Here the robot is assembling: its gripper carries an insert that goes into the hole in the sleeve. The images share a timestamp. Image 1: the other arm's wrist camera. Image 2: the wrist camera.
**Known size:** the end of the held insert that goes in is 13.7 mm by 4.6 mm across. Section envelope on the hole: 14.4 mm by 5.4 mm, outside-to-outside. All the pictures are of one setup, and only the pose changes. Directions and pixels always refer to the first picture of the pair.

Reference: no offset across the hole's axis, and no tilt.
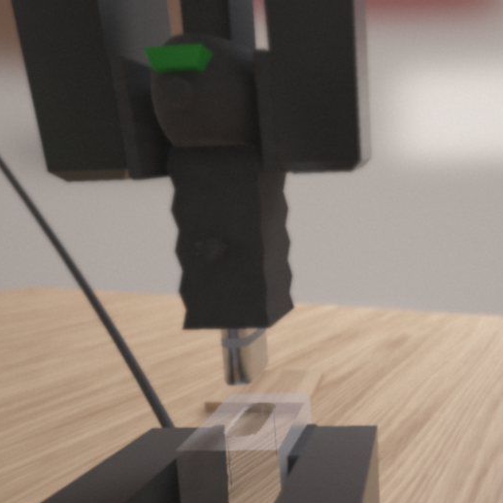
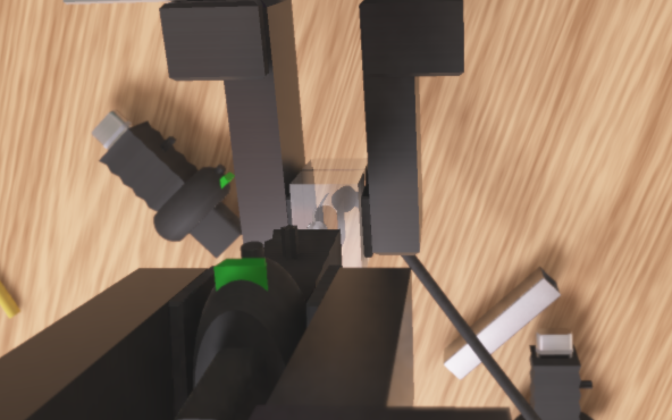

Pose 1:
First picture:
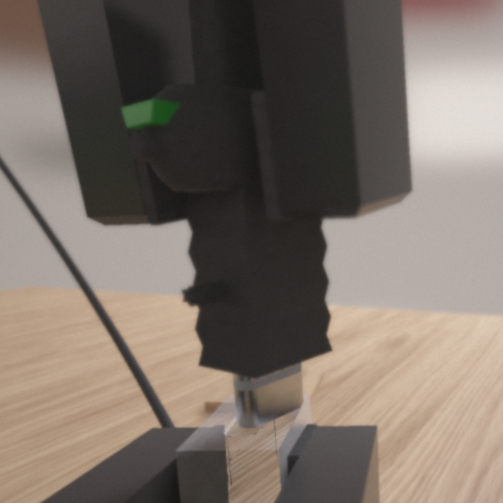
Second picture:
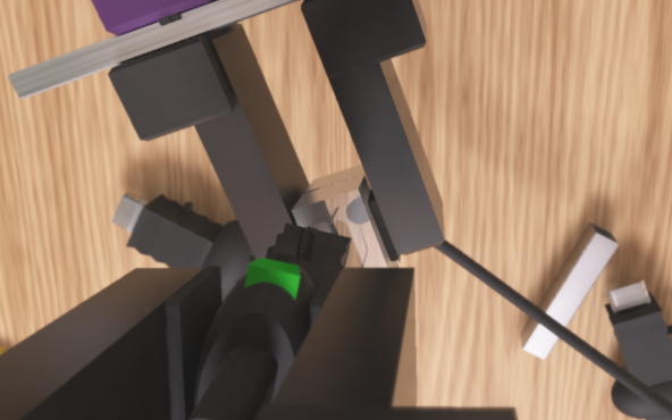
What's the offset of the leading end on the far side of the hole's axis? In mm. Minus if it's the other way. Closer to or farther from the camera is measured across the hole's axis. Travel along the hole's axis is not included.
-3.6
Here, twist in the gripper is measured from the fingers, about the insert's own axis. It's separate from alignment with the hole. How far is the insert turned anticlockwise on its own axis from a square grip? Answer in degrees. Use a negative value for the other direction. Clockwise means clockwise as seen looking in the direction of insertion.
-14
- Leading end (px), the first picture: (272, 414)
